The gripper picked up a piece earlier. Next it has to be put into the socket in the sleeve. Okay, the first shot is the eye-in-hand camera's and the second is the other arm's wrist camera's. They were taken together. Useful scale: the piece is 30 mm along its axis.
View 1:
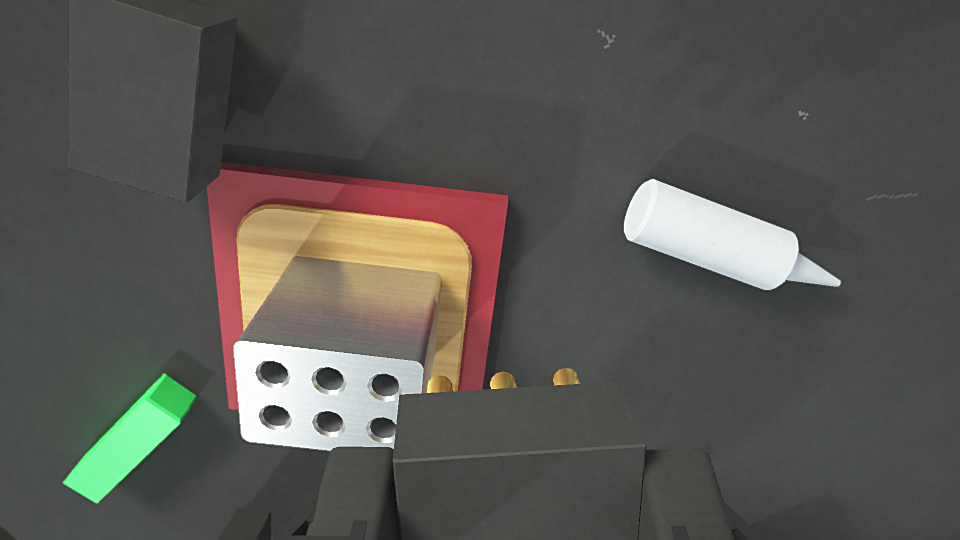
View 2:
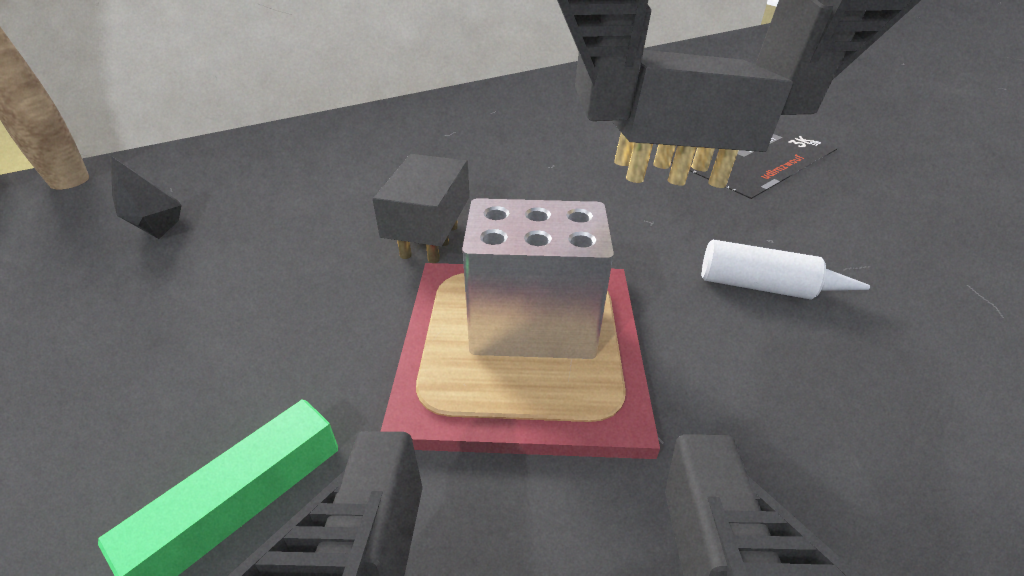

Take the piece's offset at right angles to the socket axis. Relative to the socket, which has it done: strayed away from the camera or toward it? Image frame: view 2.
away

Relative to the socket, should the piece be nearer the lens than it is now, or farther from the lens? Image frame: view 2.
Nearer

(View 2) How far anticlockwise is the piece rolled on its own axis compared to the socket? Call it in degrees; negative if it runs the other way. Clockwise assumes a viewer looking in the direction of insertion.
+8

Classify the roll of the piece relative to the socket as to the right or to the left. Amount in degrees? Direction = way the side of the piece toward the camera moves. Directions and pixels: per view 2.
Right, 8°

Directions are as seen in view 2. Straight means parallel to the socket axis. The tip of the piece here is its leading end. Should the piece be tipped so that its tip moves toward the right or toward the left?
Its tip should move toward the right.

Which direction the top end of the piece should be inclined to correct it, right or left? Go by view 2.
It should be inclined to the left.

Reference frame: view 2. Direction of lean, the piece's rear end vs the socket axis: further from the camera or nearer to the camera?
Further
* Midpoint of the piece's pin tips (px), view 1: (503, 409)
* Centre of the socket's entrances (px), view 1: (329, 403)
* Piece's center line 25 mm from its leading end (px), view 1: (518, 499)
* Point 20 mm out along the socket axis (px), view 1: (302, 471)
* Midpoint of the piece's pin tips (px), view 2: (668, 173)
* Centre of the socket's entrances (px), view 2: (537, 225)
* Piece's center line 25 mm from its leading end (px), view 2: (694, 81)
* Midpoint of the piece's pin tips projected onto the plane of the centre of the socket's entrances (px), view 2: (661, 205)
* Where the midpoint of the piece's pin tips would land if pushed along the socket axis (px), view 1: (504, 375)

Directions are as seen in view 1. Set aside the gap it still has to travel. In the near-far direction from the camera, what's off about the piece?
It's too near the camera.
